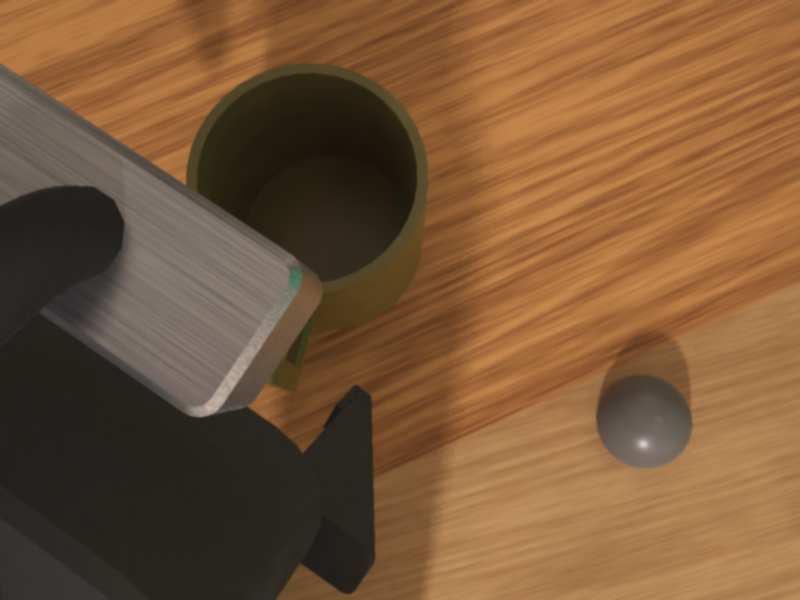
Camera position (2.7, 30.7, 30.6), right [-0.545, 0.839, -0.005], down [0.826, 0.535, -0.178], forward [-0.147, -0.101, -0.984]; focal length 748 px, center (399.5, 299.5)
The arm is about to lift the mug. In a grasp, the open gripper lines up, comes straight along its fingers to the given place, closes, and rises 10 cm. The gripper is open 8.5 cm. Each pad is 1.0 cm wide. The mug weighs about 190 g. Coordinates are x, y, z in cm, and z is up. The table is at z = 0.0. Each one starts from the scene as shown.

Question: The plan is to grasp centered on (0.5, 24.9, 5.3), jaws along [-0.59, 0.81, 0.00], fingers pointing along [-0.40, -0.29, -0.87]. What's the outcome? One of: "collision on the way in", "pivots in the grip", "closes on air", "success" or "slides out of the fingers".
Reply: success

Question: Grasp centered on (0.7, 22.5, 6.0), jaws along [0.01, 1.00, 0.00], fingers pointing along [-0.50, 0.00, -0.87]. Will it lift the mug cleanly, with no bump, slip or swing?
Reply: Yes

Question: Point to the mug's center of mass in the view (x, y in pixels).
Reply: (318, 231)

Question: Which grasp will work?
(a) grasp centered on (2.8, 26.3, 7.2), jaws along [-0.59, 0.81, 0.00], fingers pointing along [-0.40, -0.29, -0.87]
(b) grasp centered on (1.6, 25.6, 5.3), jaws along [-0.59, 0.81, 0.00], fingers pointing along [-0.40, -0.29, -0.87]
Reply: (b)

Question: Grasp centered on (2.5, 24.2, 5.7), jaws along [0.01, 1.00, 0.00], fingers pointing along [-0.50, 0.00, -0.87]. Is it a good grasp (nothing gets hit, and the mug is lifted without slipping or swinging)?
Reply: Yes
